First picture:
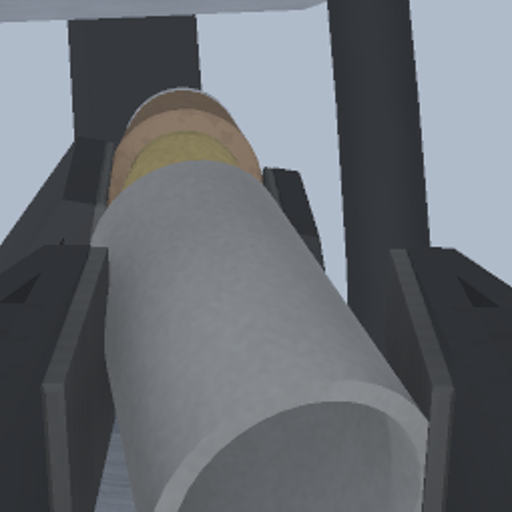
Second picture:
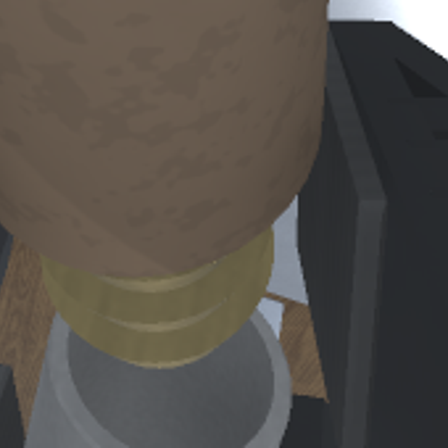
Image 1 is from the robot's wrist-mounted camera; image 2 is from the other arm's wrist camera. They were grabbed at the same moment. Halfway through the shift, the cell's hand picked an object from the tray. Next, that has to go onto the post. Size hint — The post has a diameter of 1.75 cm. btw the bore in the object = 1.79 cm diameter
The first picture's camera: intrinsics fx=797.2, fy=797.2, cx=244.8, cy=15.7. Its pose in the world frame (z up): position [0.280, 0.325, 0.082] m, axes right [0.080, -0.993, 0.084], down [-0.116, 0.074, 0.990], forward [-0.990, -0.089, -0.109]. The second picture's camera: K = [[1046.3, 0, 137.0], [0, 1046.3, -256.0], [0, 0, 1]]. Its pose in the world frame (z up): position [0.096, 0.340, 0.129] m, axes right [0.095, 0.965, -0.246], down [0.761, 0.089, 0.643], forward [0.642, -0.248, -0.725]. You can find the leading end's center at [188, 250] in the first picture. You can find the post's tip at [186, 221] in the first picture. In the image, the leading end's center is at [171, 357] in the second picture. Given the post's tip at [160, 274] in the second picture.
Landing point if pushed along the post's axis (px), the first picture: [186, 220]
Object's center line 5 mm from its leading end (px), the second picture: [159, 398]
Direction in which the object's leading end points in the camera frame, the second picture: [0.19, -0.92, -0.35]
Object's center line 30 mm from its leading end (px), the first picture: [283, 474]
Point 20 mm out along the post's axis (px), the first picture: [189, 268]
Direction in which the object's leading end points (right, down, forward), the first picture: [-0.29, -0.26, 0.92]
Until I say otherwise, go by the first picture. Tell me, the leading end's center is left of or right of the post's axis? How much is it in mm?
Left, 0.1 mm
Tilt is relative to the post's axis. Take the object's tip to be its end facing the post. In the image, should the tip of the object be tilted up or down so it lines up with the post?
down
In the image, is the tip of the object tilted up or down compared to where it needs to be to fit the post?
up
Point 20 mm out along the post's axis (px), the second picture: [174, 393]
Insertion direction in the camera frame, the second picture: [-0.07, -0.82, -0.57]
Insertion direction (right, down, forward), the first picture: [-0.09, 0.02, 1.00]
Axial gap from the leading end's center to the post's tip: 13.5 mm
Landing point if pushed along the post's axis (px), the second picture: [161, 273]
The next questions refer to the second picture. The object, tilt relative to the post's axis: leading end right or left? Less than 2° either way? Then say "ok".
Right
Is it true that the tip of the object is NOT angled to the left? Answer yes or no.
yes
